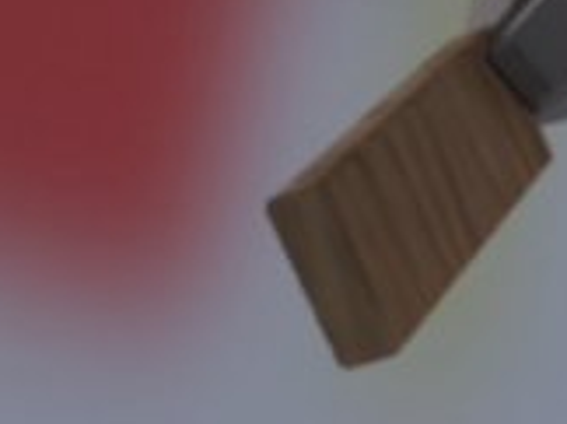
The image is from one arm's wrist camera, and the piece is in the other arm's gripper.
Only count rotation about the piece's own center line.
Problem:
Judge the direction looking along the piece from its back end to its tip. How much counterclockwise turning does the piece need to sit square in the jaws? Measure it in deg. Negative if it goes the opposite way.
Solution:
-18
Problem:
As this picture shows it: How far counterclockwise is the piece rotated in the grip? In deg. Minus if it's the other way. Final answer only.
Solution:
-18
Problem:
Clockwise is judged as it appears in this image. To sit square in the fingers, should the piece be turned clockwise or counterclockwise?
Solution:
Counterclockwise
